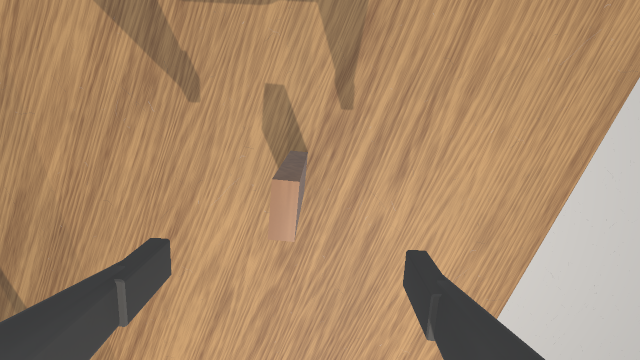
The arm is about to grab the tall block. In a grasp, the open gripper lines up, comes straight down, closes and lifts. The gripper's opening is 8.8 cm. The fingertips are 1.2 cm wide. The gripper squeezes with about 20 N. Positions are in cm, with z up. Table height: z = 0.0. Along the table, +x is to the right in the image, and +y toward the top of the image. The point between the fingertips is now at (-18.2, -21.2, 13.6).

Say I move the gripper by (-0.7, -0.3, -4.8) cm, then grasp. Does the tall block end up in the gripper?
Yes

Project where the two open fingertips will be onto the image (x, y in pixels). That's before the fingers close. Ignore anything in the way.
(197, 222) and (368, 230)

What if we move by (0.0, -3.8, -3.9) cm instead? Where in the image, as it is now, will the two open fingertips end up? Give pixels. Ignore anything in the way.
(209, 293) and (382, 301)

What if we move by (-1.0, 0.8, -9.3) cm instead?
(214, 181) and (354, 188)

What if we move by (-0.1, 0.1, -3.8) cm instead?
(201, 221) and (384, 229)

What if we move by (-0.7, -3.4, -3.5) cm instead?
(192, 291) and (370, 299)

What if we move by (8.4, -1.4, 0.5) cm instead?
(395, 298) and (630, 309)

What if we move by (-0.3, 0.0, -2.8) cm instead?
(191, 230) and (384, 239)

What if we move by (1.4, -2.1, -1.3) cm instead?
(220, 291) and (427, 301)

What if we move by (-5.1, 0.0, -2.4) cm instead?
(78, 234) and (277, 243)
